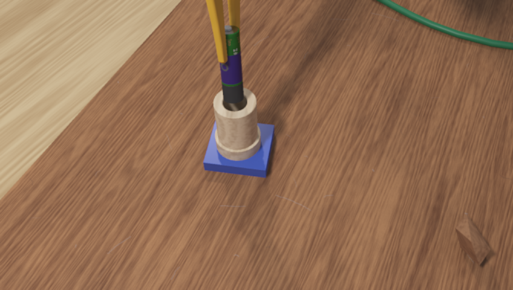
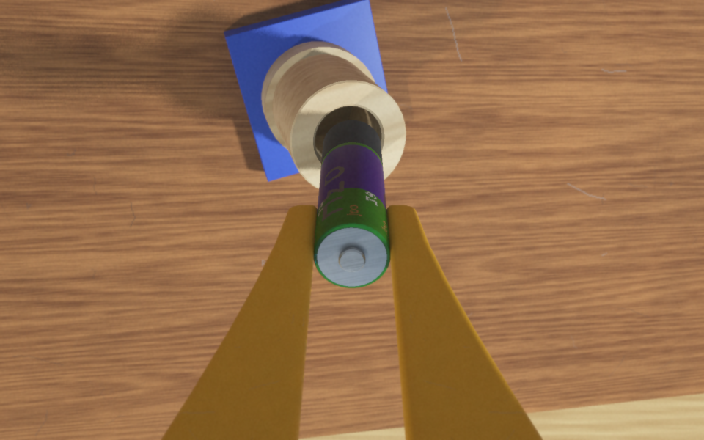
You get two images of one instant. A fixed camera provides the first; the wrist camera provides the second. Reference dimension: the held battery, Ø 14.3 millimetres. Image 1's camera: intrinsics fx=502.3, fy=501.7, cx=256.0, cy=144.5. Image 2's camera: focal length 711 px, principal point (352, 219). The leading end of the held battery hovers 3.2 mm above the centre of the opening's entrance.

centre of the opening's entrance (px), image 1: (234, 101)
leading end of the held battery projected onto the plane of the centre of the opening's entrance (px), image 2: (349, 142)
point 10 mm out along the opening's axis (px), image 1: (234, 91)
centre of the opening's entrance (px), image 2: (349, 139)
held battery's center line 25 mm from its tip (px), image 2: (352, 194)
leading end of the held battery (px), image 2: (352, 146)
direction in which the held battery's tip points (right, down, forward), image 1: [0.04, 0.79, 0.61]
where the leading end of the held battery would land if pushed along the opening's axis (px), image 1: (233, 101)

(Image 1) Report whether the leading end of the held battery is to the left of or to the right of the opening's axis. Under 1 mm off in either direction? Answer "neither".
neither
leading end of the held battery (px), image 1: (233, 98)
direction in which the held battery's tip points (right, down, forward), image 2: [0.00, -0.50, 0.87]

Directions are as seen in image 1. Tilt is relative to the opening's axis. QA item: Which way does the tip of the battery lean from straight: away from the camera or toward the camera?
The tip leans 14° toward the camera.

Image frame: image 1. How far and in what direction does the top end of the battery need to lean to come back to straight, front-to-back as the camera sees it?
14° toward the camera
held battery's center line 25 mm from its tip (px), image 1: (230, 65)
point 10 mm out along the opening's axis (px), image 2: (358, 152)

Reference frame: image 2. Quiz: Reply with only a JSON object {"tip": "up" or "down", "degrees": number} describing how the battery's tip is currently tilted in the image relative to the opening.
{"tip": "up", "degrees": 6}
